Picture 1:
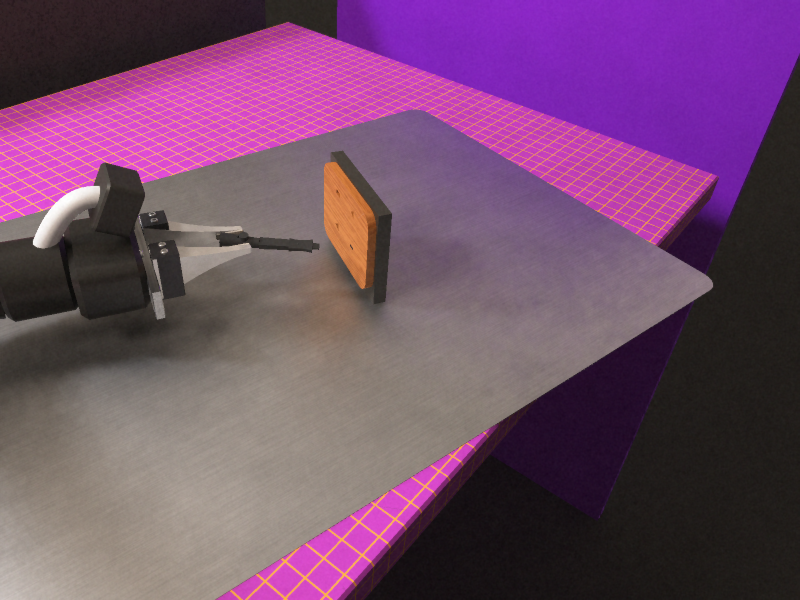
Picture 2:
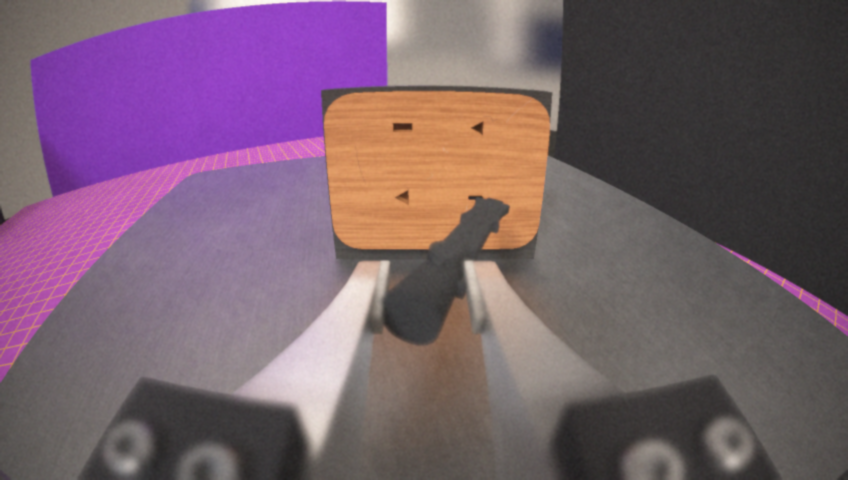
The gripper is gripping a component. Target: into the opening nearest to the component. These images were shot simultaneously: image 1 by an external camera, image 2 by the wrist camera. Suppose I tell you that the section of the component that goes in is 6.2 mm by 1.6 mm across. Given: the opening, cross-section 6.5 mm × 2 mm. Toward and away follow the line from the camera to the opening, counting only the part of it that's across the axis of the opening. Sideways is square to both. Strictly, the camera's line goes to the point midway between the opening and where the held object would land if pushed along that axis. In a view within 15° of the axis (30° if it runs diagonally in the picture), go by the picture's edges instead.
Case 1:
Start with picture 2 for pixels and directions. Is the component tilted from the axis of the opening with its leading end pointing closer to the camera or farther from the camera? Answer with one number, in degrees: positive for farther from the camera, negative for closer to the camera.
12
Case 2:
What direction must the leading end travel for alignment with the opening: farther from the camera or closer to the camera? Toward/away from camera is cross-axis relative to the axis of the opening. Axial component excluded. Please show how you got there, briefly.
Picture 2: leading end at [495, 201], opening at [475, 197]
Picture 1: leading end at [319, 246], opening at [351, 247]
Let g be the gap along the axis, d the offset away from picture 2's camera, and s the offset to the right in picture 2
s ≈ 6.2 mm
In picture 2 it looks 3.5 mm out along the axis: 0.36 g + 0.93 d - 0.05 s = 3.5
In picture 1 it looks 22.7 mm out along the axis: 0.95 g + 0.06 d - 0.31 s = 22.7
Solving: g = 26.3 mm, d = -6.1 mm
Answer: farther
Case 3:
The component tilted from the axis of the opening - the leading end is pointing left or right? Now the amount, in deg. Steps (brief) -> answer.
Leading end at [495, 201]
50 mm back along its center line: [447, 267]
If it were straight, that would be at [534, 280]
The difference has a component of 75.7 px left
At about 4.53 px/mm, that's 75.7 / 4.53 = 16.7 mm
Its tail end leans asin(16.7 / 50) = 20° that way, so its leading end points right
Answer: 20 degrees right
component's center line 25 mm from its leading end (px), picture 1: [284, 244]
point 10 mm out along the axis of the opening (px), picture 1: [338, 249]
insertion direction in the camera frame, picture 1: [0.91, -0.21, 0.36]
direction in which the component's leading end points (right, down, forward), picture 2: [0.38, -0.39, 0.84]
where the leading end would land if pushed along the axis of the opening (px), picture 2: [483, 179]
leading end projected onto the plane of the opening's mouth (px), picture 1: [353, 240]
